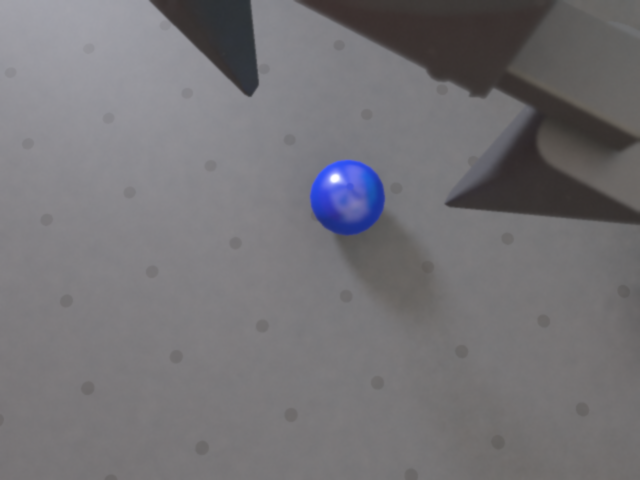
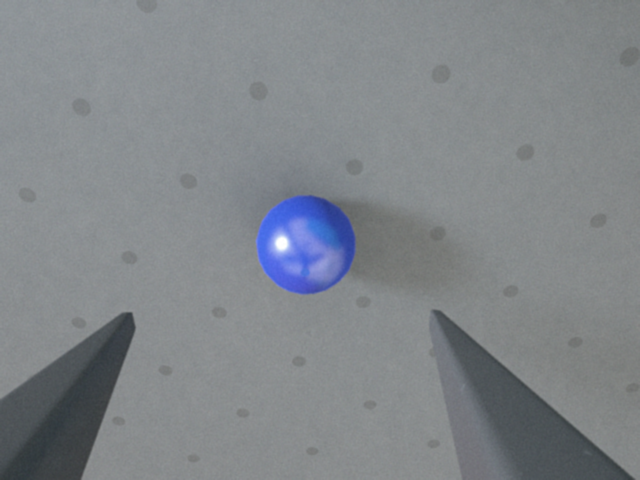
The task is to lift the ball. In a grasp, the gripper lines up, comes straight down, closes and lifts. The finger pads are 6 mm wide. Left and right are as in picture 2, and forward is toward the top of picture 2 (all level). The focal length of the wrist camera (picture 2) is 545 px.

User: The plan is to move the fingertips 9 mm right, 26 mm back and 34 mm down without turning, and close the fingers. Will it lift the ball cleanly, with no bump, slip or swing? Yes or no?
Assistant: No
